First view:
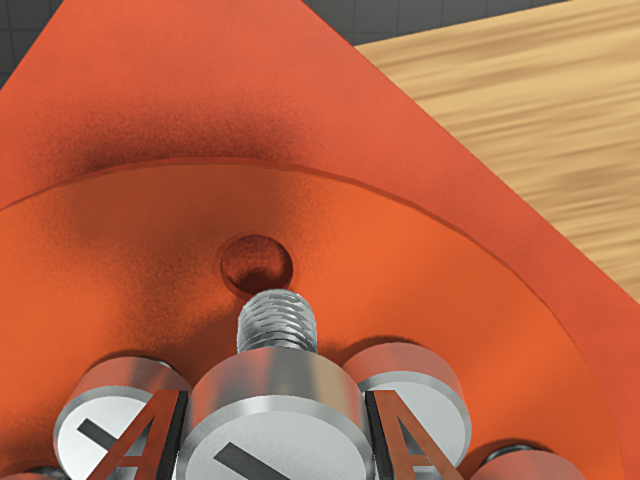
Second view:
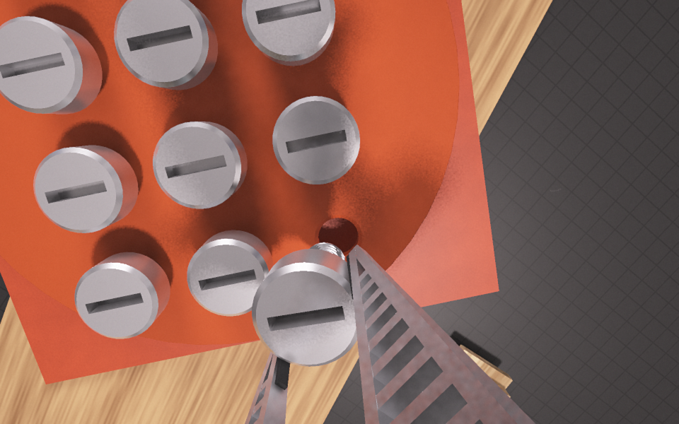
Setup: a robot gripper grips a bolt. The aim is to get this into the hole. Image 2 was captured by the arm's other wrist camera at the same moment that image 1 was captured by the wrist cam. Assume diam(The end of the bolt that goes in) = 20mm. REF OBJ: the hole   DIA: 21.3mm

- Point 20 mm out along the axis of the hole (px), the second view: (340, 249)
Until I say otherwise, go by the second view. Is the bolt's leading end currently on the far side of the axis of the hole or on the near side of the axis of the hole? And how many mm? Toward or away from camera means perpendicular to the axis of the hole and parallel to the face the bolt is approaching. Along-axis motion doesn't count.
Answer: Far side, 4 mm
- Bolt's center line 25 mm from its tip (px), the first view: (276, 378)
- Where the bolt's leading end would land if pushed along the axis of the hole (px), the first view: (283, 282)
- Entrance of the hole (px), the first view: (255, 271)
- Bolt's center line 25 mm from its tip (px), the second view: (318, 281)
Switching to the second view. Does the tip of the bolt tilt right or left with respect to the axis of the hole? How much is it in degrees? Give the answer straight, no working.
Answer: Right, 7 degrees
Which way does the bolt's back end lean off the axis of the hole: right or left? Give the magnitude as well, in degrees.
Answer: Left, 7 degrees
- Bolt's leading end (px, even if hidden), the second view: (324, 261)
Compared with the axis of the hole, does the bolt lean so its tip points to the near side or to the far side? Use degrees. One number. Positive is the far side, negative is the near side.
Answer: 1
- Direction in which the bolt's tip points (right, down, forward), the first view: [-0.04, -0.43, 0.90]
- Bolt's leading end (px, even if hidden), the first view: (277, 320)
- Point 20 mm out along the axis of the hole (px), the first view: (248, 301)
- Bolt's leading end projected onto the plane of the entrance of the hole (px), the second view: (324, 246)
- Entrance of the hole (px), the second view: (338, 238)
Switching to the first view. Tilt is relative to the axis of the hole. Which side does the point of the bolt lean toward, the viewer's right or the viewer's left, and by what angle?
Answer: The viewer's left, 5°
